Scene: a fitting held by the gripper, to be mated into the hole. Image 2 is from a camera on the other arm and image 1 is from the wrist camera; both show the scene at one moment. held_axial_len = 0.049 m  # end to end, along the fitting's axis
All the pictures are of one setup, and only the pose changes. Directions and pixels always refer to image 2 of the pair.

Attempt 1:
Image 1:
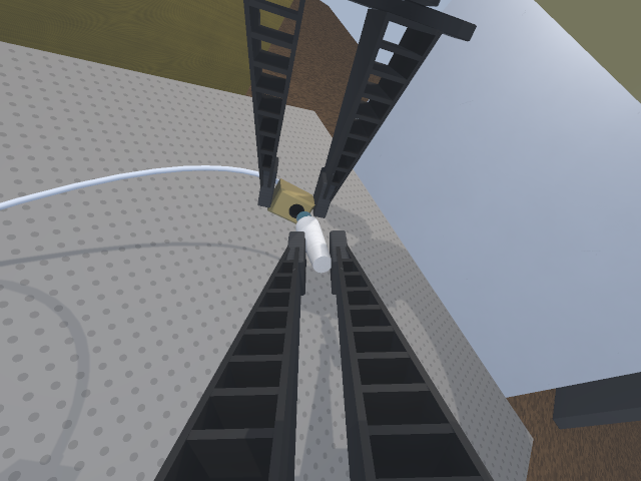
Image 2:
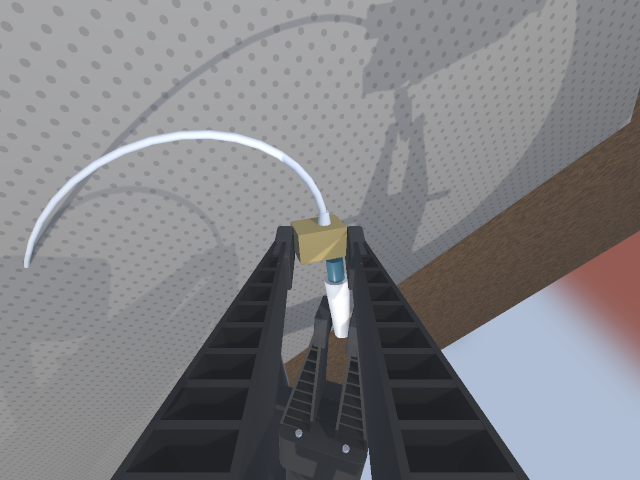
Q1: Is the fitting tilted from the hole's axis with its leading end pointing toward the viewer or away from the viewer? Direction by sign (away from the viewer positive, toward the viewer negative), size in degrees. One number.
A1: +3
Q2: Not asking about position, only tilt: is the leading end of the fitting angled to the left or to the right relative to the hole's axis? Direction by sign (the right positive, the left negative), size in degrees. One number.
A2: -4
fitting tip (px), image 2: (334, 258)
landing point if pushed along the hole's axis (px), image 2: (334, 251)
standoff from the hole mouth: 0.45 cm

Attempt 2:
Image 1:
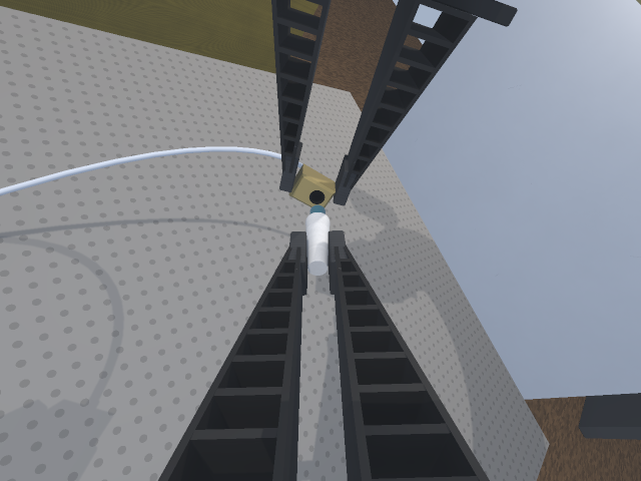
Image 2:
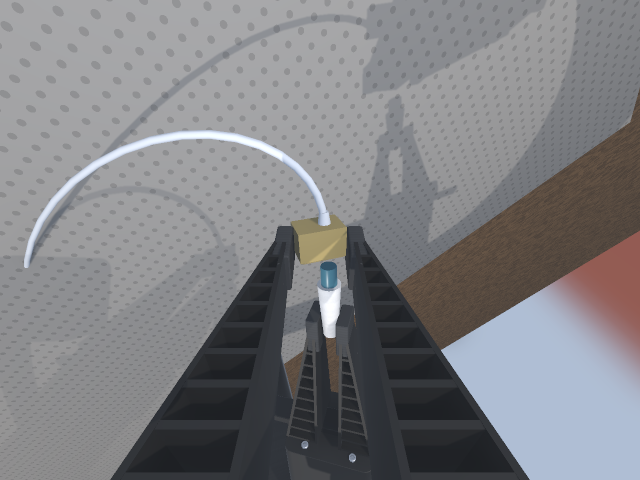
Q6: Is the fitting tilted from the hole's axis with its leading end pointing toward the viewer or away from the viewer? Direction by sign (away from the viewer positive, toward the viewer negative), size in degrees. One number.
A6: -1
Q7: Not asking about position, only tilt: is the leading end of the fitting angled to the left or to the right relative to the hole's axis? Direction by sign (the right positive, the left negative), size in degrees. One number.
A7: 0
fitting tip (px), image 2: (328, 265)
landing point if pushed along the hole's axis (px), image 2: (327, 249)
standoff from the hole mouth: 1.01 cm

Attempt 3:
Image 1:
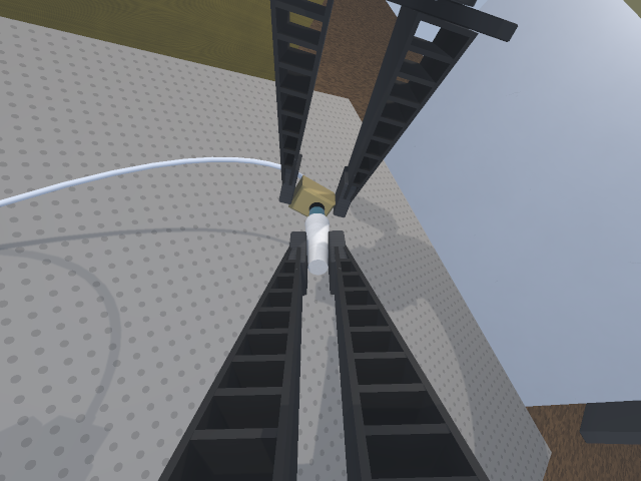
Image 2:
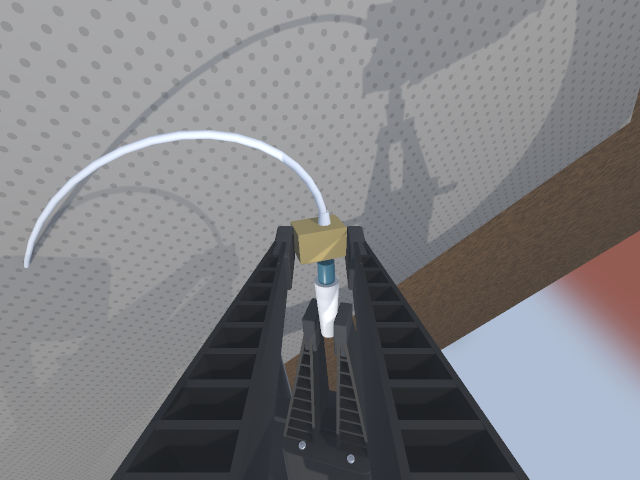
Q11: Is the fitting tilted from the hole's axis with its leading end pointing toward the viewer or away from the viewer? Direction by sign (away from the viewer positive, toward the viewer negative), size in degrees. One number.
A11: 0
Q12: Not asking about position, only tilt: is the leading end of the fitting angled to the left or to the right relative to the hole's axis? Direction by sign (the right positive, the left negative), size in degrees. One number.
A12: 0
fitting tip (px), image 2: (325, 260)
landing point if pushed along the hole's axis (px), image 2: (325, 252)
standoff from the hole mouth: 0.48 cm

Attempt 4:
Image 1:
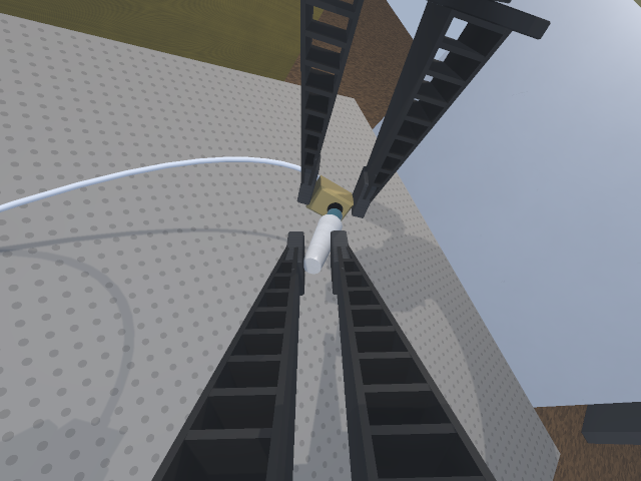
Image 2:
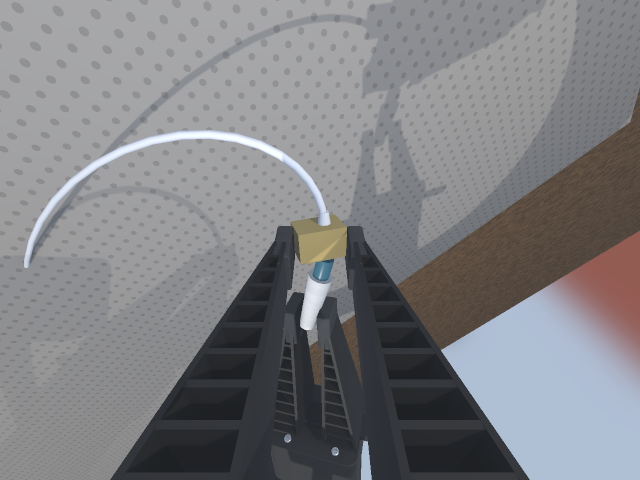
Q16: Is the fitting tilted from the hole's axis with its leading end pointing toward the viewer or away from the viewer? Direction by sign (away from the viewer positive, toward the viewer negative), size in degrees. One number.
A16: -3
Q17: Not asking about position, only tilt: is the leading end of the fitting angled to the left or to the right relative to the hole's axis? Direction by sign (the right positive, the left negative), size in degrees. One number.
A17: +15
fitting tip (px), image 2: (325, 257)
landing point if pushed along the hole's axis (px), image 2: (325, 251)
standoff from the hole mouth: 0.38 cm

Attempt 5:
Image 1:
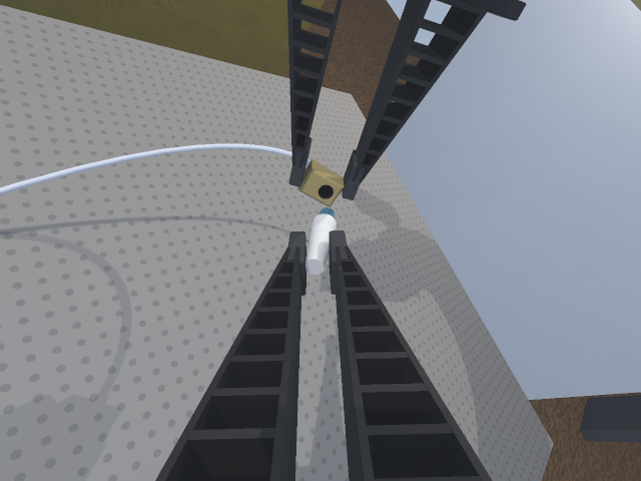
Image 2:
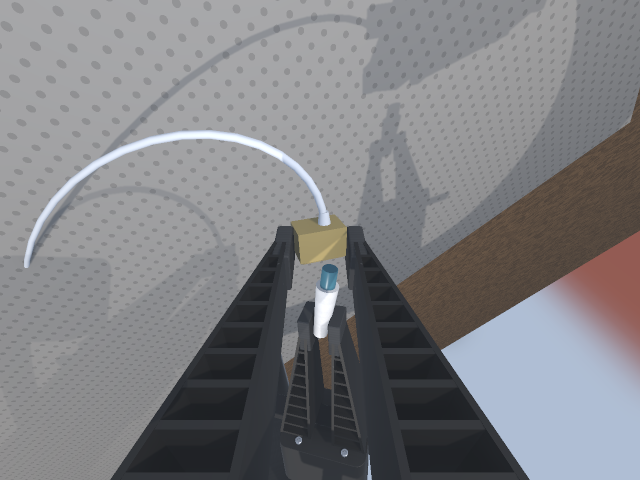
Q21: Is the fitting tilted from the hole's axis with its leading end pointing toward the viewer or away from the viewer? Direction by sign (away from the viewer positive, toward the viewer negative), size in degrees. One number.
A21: -2
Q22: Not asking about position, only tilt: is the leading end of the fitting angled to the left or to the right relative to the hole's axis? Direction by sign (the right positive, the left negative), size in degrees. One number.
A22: +9
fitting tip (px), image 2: (330, 268)
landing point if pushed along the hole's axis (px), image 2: (329, 246)
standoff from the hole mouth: 1.40 cm
